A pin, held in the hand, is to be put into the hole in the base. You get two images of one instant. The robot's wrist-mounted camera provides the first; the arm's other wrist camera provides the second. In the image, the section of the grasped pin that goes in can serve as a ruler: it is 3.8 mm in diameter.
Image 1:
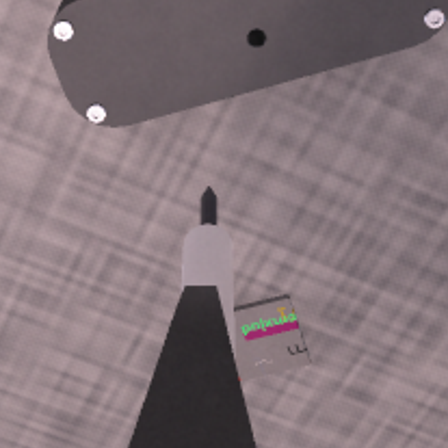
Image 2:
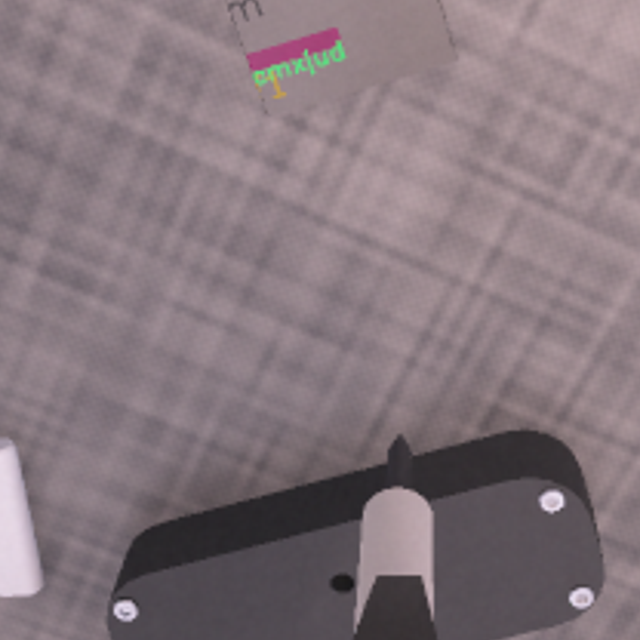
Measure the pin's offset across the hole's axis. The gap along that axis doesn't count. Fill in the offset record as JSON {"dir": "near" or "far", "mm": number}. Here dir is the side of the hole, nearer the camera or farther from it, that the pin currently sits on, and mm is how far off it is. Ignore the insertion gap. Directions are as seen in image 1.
{"dir": "far", "mm": 33.8}

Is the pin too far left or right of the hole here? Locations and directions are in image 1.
left
